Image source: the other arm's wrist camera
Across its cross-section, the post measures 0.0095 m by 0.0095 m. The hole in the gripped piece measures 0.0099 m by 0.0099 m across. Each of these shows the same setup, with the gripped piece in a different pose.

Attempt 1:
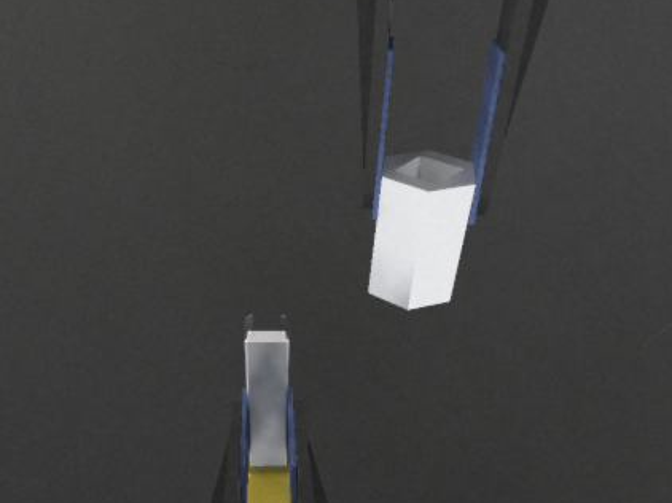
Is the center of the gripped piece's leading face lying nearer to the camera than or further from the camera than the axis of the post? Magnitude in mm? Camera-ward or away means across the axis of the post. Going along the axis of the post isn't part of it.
13.5 mm further
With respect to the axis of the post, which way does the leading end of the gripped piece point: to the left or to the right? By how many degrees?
0.8 deg left
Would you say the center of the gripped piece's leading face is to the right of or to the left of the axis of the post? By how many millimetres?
30.3 mm right
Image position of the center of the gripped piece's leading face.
(409, 285)
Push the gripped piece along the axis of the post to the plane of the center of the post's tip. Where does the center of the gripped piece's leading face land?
(407, 298)

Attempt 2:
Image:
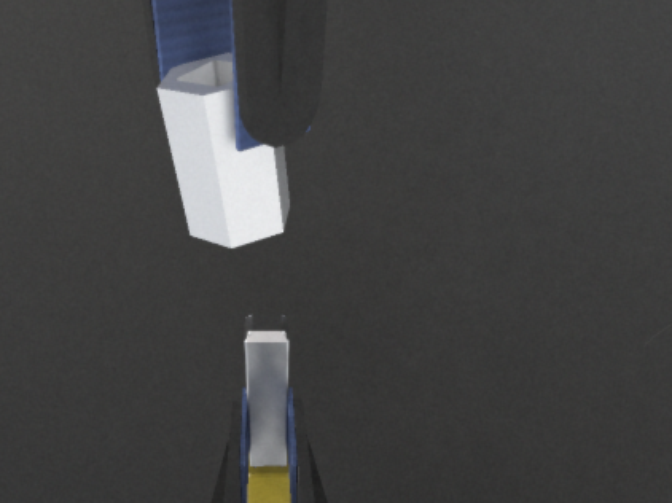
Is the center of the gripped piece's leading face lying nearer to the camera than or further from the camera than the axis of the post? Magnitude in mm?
1.0 mm nearer
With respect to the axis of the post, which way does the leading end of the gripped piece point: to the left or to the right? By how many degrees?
6.6 deg right
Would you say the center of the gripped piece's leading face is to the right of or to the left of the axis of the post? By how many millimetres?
4.5 mm left
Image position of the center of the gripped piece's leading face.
(241, 221)
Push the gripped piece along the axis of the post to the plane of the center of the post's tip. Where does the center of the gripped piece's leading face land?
(245, 326)

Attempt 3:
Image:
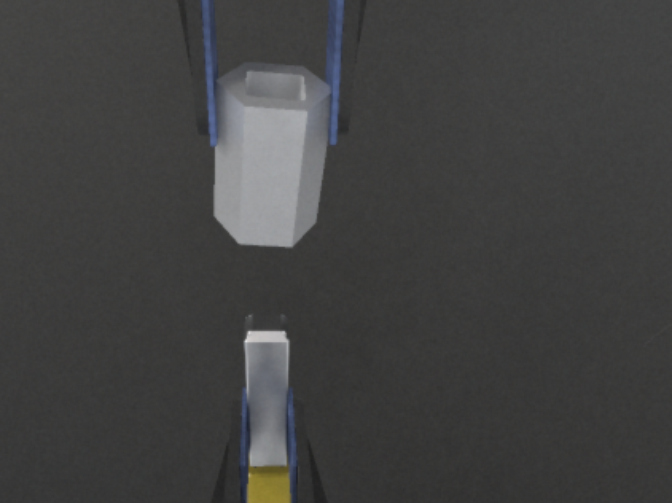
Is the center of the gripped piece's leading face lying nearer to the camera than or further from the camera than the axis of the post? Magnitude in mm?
5.1 mm further
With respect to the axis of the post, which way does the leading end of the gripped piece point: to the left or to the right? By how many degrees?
4.6 deg left
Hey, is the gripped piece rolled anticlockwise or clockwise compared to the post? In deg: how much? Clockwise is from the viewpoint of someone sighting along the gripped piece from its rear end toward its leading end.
0.0 deg
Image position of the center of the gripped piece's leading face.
(265, 220)
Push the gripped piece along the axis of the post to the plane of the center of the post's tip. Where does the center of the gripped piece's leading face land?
(266, 310)

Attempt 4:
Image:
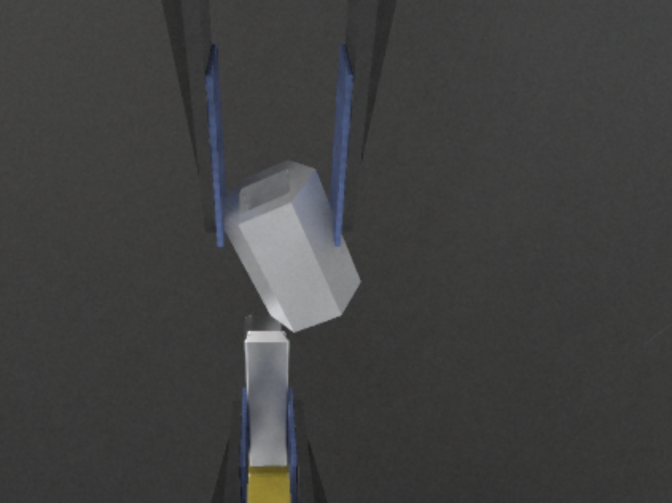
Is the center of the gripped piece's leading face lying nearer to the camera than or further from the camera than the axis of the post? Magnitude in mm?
0.7 mm further
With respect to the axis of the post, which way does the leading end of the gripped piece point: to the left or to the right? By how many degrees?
23.4 deg right
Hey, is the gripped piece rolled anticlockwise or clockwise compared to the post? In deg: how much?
0.7 deg clockwise
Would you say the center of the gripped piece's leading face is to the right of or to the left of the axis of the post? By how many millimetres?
10.2 mm right
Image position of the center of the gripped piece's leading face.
(315, 299)
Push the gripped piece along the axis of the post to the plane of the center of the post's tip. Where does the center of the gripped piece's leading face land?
(314, 321)

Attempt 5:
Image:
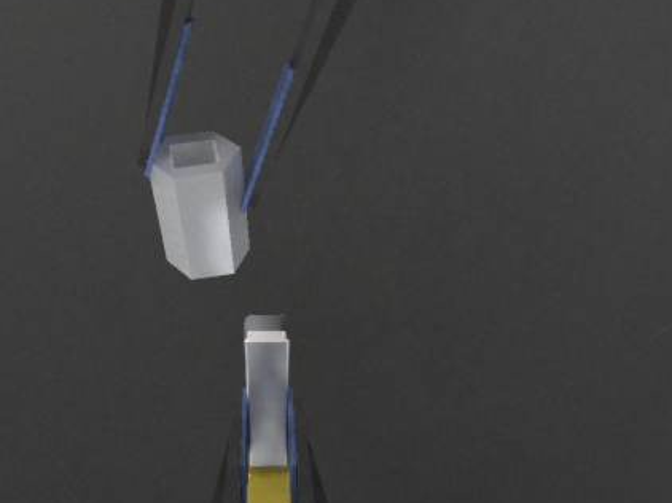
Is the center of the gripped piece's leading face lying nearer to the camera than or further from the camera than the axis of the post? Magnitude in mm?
28.2 mm further
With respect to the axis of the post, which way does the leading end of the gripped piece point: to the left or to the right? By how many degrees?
2.9 deg right
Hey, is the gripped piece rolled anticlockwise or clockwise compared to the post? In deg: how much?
9.1 deg anticlockwise
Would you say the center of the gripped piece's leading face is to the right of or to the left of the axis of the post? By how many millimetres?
12.4 mm left
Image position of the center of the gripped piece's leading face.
(208, 255)
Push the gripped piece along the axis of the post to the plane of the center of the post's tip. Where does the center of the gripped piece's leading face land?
(209, 261)

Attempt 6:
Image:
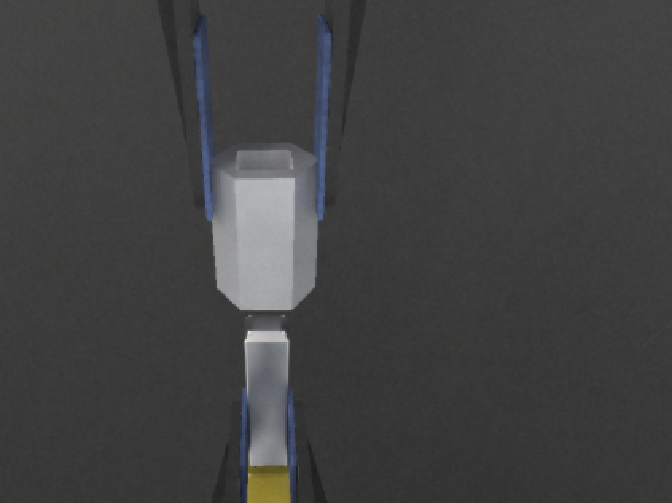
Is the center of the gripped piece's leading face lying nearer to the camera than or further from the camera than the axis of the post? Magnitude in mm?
0.0 mm
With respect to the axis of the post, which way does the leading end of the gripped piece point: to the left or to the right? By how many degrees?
0.0 deg
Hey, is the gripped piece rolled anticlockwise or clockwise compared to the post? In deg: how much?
0.0 deg
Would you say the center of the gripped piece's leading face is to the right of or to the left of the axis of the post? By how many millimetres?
0.0 mm
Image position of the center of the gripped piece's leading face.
(266, 288)
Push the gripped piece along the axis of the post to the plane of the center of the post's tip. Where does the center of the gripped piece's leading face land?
(266, 323)

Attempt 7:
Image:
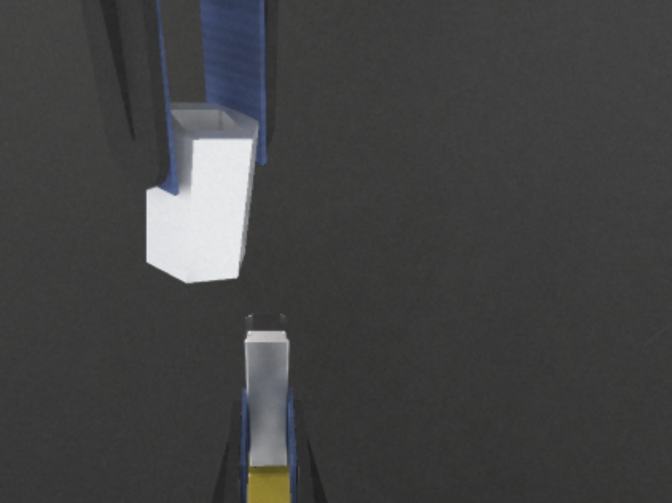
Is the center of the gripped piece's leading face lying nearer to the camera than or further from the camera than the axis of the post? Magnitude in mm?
0.8 mm nearer
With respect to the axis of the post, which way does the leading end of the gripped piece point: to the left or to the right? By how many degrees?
7.8 deg left
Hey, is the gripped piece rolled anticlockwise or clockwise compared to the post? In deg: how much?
23.1 deg anticlockwise
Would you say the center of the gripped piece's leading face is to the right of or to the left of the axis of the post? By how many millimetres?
13.5 mm left
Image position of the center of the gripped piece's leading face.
(196, 258)
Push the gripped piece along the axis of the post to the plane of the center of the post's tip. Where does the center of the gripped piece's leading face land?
(203, 327)

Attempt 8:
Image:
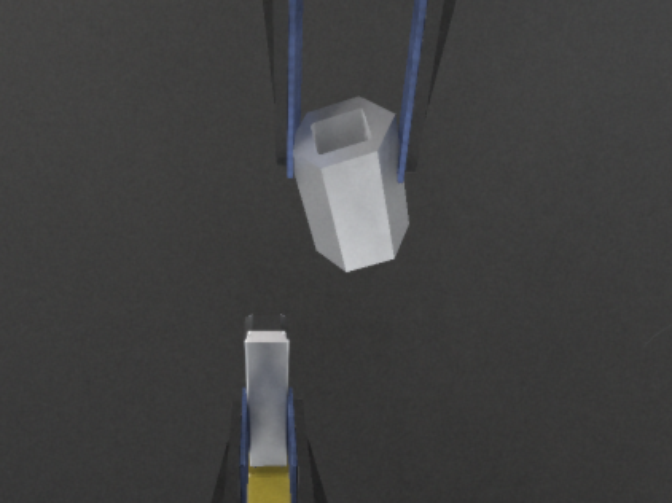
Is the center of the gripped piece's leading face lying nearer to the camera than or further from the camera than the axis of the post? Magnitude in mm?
13.2 mm further
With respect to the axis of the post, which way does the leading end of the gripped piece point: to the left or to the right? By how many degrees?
14.0 deg right
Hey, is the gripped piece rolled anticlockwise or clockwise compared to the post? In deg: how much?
3.4 deg anticlockwise
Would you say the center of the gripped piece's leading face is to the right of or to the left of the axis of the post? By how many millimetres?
19.7 mm right
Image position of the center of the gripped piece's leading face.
(362, 238)
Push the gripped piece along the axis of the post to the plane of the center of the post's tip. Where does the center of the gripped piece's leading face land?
(357, 293)
